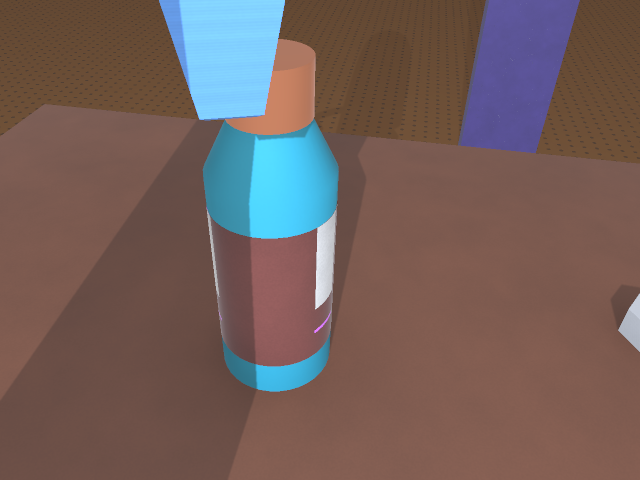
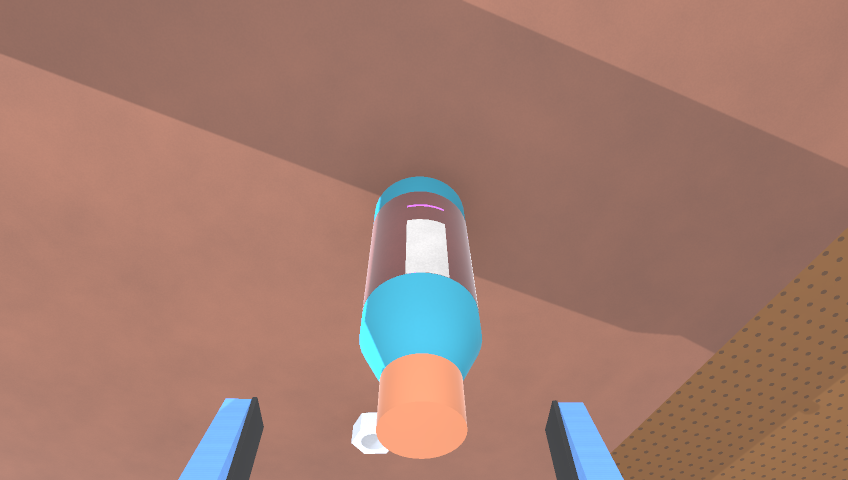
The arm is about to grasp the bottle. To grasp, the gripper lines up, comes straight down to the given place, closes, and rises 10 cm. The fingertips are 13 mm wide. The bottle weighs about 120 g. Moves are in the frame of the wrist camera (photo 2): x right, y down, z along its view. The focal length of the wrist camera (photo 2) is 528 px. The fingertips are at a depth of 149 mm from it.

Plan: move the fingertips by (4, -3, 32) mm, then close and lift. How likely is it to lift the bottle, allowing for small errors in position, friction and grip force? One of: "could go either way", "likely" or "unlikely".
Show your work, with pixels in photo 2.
Open fingertips: (300, 371) and (536, 374)
Their height above the table: 103 mm
Way in: clear.
The fingers overlap it by 23 mm from their tips.
Width at the pads: 29 mm
Once gripped, the pads press on it about 25° from head-on.
Weight: about 120 g
Center of mass: (420, 284), 1 mm horizontally from the middle of where it's gripped
The pads can hold that.
Answer: likely

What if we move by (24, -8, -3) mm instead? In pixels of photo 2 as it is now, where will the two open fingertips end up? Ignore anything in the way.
(345, 387) and (637, 391)

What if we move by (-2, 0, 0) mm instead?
(254, 412) and (542, 415)

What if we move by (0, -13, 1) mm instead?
(262, 365) and (547, 369)

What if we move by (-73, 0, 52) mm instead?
(109, 367) and (324, 369)
